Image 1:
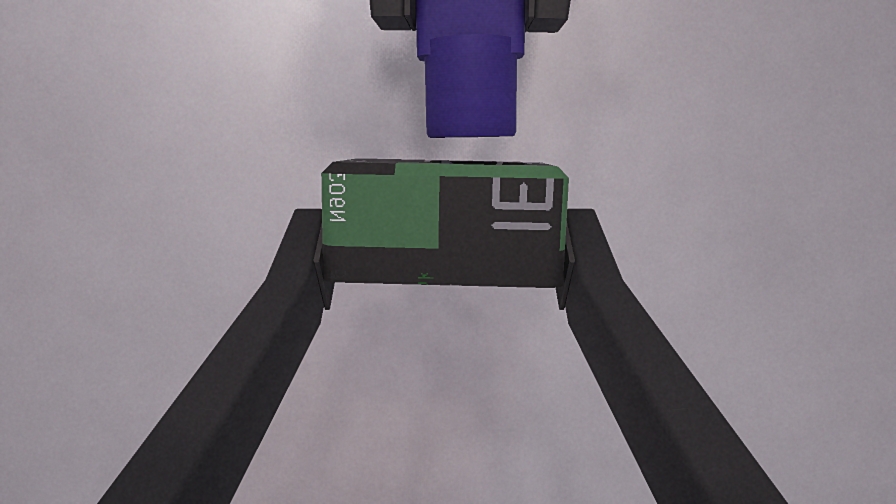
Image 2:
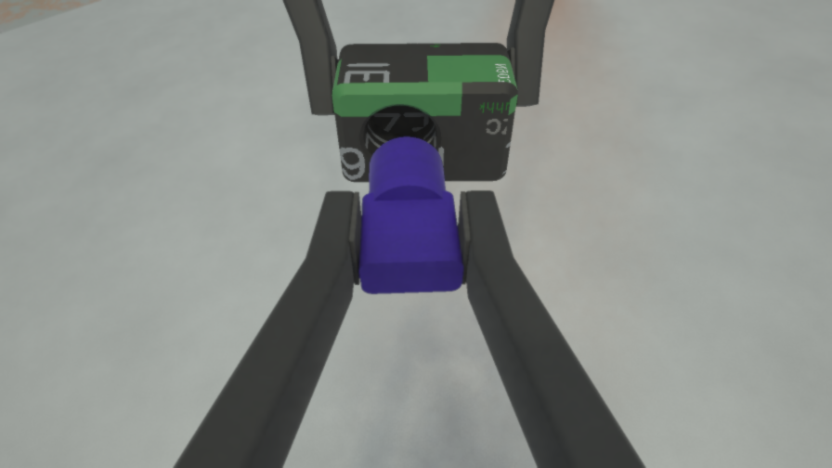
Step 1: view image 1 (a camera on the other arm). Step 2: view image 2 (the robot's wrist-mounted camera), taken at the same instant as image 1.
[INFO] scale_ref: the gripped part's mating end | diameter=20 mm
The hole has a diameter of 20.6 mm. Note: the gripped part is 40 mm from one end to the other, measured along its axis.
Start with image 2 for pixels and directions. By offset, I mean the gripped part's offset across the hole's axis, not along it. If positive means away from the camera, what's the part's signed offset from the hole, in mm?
+5 mm
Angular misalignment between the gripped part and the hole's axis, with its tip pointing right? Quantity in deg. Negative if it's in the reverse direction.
-2
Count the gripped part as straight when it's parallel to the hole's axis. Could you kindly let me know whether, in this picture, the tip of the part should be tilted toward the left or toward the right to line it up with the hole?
The tip should be tilted toward the right.
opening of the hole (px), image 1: (477, 162)
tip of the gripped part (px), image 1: (471, 136)
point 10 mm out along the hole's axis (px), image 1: (479, 115)
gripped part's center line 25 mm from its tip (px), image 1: (470, 18)
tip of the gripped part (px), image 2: (406, 165)
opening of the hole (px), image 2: (400, 139)
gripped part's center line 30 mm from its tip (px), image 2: (409, 245)
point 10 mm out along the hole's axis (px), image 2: (399, 162)
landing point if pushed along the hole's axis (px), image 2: (406, 153)
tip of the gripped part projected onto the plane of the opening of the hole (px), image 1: (470, 162)
